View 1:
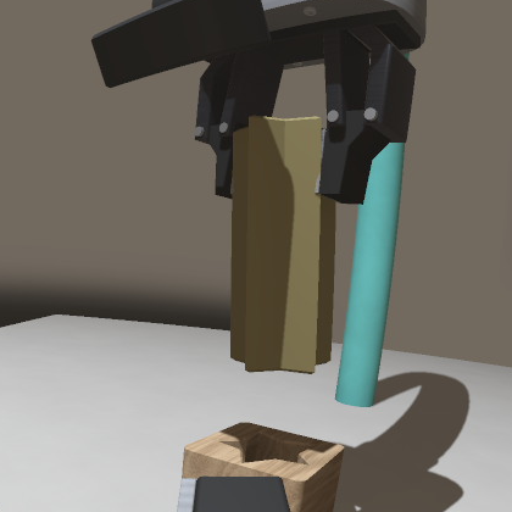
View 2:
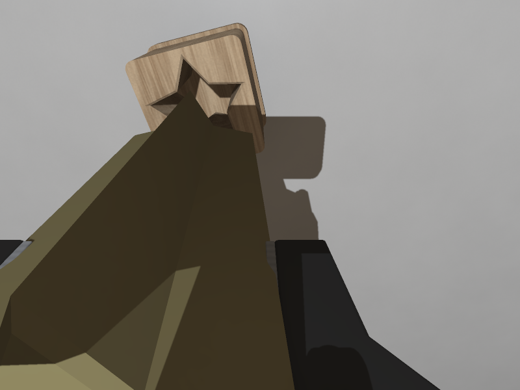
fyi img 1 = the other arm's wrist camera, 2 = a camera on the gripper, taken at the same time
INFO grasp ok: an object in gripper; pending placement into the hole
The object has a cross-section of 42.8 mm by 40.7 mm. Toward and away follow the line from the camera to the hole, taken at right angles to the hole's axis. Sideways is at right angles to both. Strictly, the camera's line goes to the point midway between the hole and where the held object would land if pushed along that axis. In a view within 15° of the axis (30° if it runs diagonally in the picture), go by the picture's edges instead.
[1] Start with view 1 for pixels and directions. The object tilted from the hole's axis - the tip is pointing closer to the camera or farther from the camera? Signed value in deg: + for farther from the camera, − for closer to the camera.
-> 2
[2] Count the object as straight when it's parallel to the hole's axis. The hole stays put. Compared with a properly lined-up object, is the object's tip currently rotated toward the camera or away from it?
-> The tip is rotated 2° away from the camera.
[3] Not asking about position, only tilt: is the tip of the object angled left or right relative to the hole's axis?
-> Right
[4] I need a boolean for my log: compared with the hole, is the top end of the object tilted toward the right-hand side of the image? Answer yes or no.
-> no
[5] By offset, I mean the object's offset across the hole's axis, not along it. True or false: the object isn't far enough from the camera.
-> False
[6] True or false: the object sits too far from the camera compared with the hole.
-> True
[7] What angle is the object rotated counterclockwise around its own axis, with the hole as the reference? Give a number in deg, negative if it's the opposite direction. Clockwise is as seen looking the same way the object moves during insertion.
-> -13
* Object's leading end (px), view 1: (280, 364)
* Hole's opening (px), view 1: (268, 447)
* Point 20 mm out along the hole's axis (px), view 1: (274, 400)
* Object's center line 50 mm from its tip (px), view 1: (283, 242)
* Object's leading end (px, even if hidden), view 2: (196, 151)
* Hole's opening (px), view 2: (199, 110)
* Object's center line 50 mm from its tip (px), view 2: (171, 220)
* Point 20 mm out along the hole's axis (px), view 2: (192, 125)
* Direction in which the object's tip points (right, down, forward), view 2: [-0.05, -0.44, 0.90]
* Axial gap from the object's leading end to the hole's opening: 34 mm
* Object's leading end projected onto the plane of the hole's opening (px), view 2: (207, 122)
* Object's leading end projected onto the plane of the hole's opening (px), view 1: (270, 442)
